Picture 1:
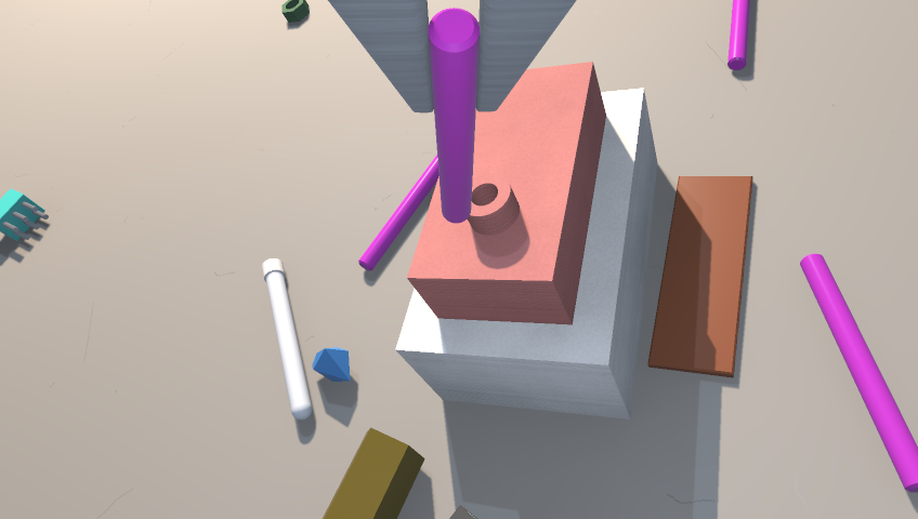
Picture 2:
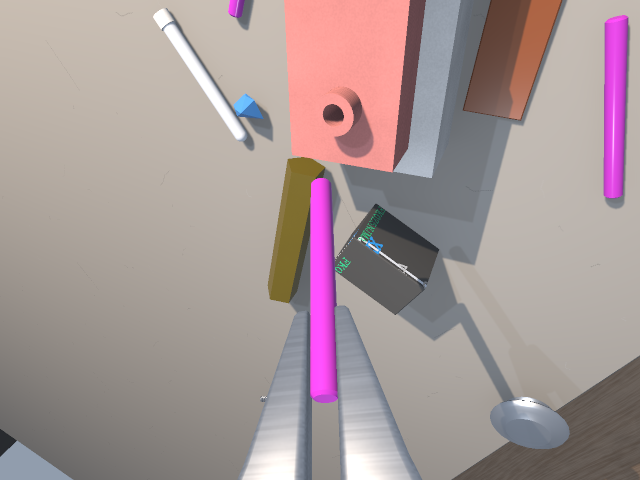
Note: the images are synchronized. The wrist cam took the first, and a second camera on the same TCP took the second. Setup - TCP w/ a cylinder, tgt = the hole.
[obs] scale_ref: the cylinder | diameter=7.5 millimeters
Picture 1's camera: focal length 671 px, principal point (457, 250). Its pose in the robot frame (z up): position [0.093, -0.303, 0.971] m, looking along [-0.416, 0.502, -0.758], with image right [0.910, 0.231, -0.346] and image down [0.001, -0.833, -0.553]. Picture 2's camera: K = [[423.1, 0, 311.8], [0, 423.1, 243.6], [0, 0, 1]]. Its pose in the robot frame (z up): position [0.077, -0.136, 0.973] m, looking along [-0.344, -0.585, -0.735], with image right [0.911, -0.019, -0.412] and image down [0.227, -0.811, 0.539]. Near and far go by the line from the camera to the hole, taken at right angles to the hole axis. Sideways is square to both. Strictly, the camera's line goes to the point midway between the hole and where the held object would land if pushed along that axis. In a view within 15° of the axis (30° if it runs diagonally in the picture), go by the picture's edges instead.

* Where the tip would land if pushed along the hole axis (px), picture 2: (339, 164)
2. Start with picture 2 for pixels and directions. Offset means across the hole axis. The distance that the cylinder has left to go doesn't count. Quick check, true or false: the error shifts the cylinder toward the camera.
False
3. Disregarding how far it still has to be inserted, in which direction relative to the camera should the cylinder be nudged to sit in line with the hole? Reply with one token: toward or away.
toward
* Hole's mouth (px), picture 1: (484, 194)
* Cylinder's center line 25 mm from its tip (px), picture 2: (322, 236)
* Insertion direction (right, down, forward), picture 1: [0.35, 0.55, 0.76]
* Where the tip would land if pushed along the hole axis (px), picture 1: (478, 249)
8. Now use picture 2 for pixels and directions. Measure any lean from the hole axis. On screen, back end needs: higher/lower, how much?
Higher, 27°
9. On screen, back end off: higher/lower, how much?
Lower, 27°
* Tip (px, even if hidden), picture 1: (456, 210)
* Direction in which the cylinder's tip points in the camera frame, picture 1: [0.00, 0.29, 0.96]
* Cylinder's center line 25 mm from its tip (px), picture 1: (455, 171)
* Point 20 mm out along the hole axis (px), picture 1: (460, 148)
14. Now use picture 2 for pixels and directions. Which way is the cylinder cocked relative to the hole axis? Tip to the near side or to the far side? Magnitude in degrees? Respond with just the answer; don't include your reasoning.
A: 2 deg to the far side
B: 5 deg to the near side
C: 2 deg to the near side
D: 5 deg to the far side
D
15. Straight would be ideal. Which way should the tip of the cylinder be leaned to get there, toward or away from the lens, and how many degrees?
Toward the lens, 5°
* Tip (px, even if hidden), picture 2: (321, 184)
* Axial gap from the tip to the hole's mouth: 17.8 mm
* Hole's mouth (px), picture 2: (333, 115)
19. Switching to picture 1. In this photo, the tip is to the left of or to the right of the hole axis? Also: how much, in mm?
8.8 mm left
